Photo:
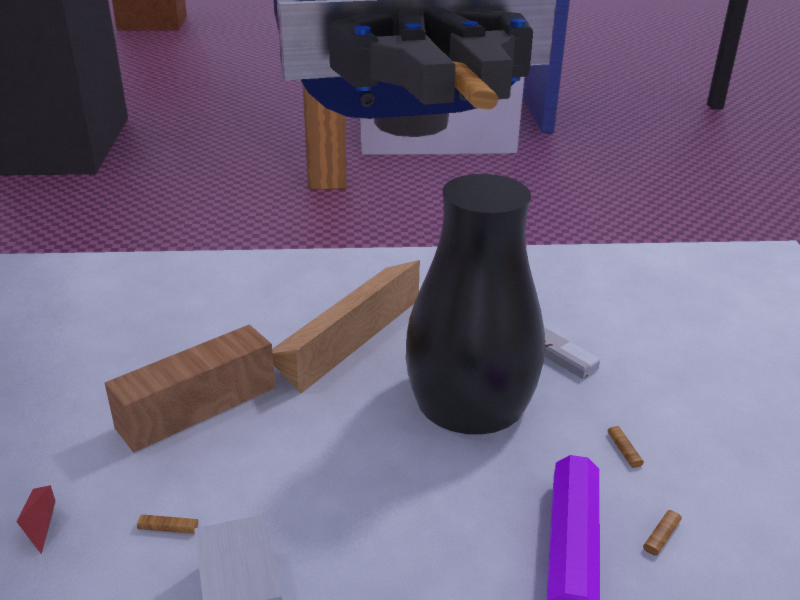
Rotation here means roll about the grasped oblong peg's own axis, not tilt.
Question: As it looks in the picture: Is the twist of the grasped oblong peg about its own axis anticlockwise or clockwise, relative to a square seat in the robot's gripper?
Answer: clockwise

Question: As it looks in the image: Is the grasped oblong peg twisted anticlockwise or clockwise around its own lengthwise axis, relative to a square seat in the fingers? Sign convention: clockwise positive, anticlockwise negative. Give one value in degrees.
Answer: 11

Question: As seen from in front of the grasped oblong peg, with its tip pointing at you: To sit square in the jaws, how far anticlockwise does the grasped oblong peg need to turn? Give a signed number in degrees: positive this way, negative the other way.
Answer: 11

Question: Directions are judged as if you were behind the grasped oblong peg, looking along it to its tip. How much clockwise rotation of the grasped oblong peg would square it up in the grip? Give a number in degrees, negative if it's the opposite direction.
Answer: 11
